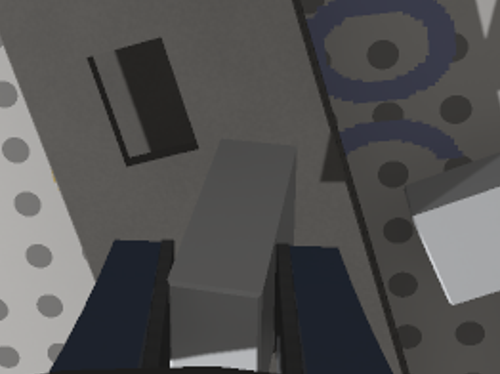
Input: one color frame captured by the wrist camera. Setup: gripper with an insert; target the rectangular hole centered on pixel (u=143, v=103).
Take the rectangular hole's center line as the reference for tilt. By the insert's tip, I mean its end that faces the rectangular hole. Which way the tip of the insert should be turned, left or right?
It should be turned to the left.
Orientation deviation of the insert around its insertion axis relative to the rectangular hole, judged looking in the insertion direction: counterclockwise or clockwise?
clockwise
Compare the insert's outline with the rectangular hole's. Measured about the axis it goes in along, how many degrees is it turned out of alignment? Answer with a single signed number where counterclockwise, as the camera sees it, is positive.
-17 degrees
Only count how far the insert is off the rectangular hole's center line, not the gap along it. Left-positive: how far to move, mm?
20.8 mm
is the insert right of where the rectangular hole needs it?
yes
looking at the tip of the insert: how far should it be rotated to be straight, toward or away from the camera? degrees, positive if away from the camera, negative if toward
+7°
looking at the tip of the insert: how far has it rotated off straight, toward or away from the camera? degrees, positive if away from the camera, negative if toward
-7°
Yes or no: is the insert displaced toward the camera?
No
